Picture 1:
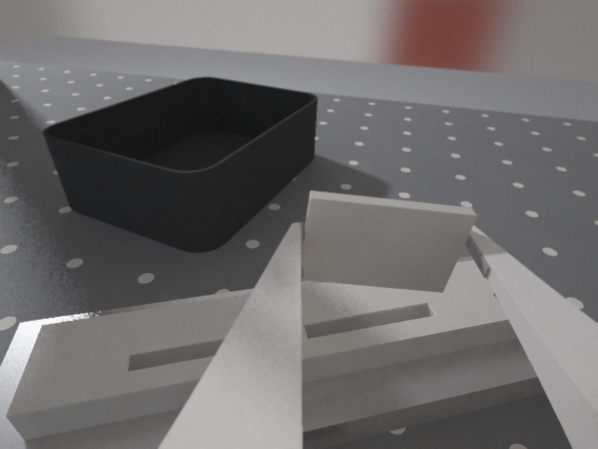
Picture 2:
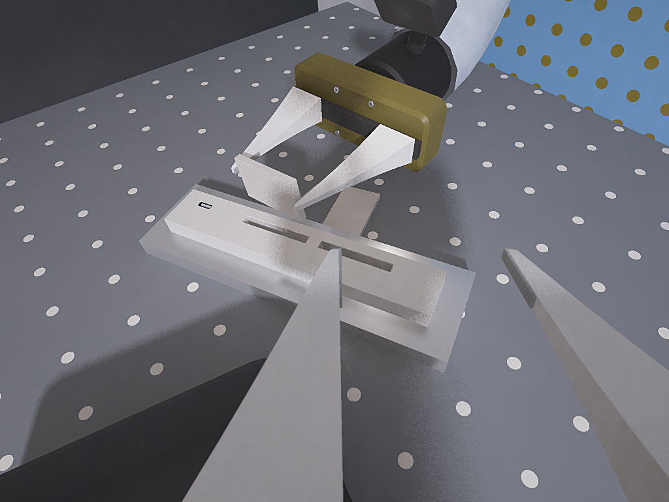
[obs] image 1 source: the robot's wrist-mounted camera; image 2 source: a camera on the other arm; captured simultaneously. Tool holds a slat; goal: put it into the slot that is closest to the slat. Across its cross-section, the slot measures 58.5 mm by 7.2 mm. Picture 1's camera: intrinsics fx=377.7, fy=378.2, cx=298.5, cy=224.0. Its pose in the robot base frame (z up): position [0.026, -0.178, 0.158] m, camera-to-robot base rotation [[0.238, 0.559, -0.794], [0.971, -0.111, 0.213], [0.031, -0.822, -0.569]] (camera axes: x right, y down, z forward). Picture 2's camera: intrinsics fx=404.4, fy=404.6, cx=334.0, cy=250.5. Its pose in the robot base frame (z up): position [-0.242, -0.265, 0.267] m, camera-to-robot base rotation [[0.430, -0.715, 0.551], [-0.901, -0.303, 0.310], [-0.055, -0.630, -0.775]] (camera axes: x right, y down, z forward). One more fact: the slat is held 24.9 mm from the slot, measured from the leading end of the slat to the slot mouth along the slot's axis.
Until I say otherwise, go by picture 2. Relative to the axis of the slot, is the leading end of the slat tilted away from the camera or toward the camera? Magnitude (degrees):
toward, 4°
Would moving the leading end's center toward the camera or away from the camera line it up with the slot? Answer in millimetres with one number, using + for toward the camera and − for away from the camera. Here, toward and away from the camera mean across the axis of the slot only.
-1.8
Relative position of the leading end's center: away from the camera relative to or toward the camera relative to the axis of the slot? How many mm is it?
toward, 1.8 mm
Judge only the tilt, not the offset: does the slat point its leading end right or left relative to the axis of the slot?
right
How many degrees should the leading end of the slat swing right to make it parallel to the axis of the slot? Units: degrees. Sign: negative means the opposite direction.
-4
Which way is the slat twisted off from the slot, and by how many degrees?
Clockwise, 14°
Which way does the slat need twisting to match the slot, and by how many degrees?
Counterclockwise, 14°
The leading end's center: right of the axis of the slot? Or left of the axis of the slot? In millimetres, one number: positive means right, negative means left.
+5.0
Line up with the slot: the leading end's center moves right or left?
left
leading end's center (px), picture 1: [370, 281]
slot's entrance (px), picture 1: [371, 319]
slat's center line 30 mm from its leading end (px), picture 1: [389, 217]
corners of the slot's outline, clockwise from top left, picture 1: [303, 324], [427, 303], [435, 314], [308, 338]
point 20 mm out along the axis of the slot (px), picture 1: [378, 285]
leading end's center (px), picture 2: [276, 206]
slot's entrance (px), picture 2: [274, 228]
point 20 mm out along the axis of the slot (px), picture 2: [270, 211]
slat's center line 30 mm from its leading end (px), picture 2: [265, 174]
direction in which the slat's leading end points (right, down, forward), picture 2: [0.14, 0.66, 0.74]
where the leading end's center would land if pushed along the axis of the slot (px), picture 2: [281, 229]
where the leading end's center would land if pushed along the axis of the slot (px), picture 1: [362, 324]
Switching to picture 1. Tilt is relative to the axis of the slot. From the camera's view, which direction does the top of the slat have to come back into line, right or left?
Left
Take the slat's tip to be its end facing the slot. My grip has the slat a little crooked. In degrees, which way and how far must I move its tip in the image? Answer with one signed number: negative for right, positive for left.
-5°
